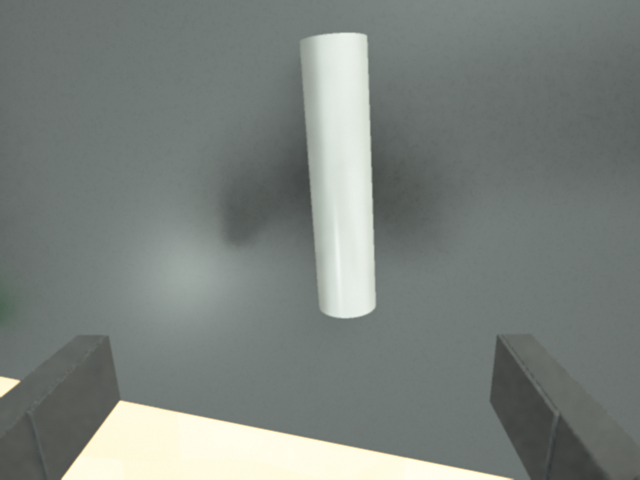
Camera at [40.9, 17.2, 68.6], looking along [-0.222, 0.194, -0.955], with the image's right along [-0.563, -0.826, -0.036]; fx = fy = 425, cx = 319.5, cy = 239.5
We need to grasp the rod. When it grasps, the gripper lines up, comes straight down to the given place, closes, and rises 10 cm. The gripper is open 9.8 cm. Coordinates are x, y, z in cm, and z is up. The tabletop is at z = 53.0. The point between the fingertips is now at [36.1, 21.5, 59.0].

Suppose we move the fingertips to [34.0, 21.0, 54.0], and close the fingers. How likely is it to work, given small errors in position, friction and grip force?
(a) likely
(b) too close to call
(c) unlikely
b

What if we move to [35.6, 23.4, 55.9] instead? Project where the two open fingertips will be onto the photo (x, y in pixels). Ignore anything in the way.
[131, 351] and [417, 351]

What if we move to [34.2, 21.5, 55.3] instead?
[203, 347] and [481, 347]

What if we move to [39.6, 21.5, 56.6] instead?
[77, 237] and [407, 232]

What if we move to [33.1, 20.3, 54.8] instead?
[250, 345] and [521, 345]

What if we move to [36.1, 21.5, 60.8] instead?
[75, 414] and [522, 417]

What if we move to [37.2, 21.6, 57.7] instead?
[110, 314] and [455, 313]
